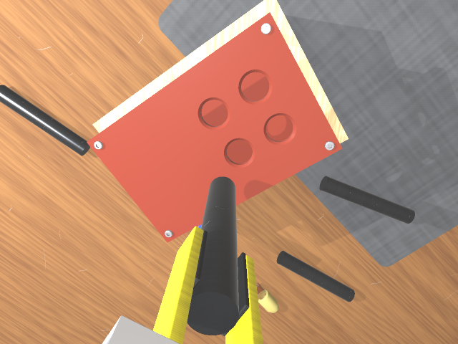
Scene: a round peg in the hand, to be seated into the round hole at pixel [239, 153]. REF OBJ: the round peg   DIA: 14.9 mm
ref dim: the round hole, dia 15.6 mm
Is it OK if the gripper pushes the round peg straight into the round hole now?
No. Tilt the round peg's back end 3.1 deg to the left and 3.1 deg away from the viewer, pivoting on its tip. Move the round peg 5.7 mm to the right and 18.5 mm toward the viewer. Then push it straight in.
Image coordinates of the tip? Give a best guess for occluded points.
(222, 188)
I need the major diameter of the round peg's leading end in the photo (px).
26 px
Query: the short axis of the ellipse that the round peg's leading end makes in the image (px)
24 px
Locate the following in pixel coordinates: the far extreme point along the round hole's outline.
(236, 165)
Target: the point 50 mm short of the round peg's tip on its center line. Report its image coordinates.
(218, 234)
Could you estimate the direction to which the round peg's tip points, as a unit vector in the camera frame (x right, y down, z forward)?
[0.01, -0.32, 0.95]
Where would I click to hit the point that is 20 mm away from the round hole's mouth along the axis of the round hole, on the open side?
(237, 164)
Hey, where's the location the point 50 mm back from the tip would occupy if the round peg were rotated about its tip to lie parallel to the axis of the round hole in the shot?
(210, 238)
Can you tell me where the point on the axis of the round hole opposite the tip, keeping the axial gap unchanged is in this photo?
(238, 160)
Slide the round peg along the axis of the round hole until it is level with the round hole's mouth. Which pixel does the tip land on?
(224, 179)
